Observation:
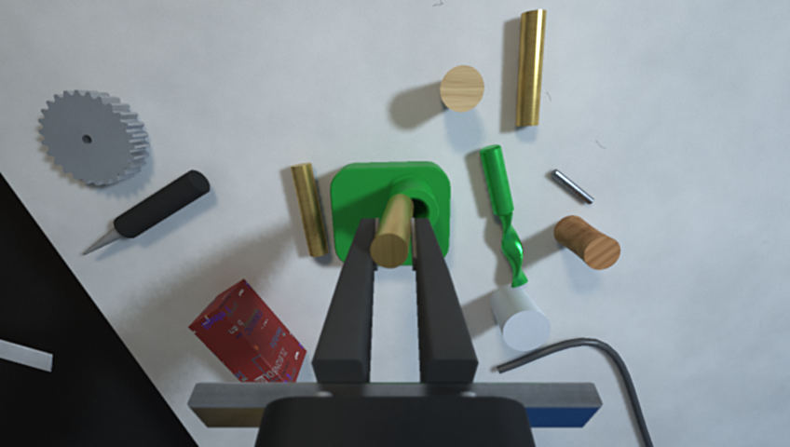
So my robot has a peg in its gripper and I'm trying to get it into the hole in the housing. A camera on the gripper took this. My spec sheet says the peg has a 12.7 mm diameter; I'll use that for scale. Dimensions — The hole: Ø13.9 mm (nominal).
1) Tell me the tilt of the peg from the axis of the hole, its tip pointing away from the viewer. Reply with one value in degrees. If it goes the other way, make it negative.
1.0
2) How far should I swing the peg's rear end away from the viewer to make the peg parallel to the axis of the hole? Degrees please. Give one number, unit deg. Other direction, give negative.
1.0
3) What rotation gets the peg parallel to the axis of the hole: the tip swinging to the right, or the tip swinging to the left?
Left
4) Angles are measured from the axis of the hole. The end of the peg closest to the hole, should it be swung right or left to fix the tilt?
It should be swung left.
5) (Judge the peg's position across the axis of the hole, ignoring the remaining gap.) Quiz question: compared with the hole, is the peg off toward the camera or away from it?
Toward it
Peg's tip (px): [400, 206]
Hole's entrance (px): [413, 213]
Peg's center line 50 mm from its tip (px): [391, 243]
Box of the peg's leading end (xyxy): [387, 193, 413, 219]
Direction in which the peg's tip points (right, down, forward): [0.08, -0.30, 0.95]
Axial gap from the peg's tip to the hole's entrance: 0.7 mm
